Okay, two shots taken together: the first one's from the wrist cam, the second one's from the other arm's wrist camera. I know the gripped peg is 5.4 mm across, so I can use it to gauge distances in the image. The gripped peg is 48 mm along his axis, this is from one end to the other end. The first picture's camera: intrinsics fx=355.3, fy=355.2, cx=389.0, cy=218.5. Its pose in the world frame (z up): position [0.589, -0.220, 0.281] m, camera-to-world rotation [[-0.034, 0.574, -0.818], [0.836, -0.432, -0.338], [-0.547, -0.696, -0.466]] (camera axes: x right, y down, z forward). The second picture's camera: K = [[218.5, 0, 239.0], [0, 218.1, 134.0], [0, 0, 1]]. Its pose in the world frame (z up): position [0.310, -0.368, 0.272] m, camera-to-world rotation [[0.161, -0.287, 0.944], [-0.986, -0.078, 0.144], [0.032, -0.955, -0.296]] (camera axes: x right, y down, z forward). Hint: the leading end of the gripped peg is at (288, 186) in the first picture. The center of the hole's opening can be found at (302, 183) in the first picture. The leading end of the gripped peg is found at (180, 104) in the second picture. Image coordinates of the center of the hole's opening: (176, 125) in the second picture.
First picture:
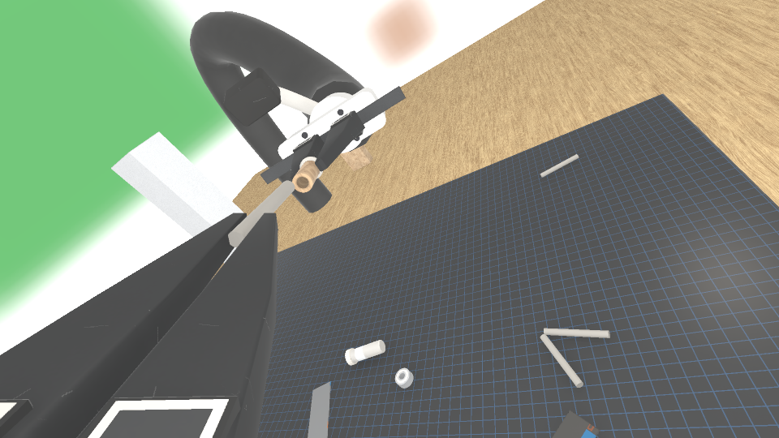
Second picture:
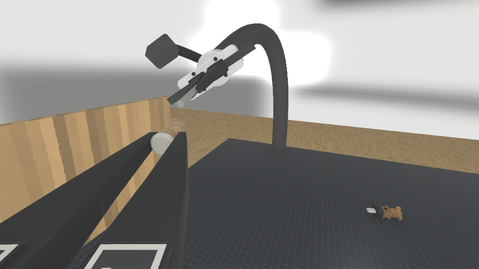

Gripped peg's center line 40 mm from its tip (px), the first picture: (247, 228)
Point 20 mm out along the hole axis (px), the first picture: (293, 197)
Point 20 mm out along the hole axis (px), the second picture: (184, 115)
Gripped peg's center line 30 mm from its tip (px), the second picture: (192, 92)
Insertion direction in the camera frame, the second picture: [-0.01, 0.41, -0.91]
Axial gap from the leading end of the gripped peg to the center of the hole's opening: 26.7 mm
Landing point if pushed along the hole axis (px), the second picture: (169, 116)
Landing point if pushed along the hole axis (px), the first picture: (301, 168)
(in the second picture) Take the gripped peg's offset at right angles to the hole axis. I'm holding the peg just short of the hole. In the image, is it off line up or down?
up
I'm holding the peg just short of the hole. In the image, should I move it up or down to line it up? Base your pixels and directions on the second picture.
down
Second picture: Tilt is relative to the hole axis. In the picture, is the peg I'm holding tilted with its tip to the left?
Yes
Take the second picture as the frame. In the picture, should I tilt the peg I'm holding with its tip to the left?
No
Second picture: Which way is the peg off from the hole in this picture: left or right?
left
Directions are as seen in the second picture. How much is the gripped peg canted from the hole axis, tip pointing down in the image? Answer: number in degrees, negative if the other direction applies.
3
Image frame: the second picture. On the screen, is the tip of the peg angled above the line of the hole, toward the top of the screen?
No
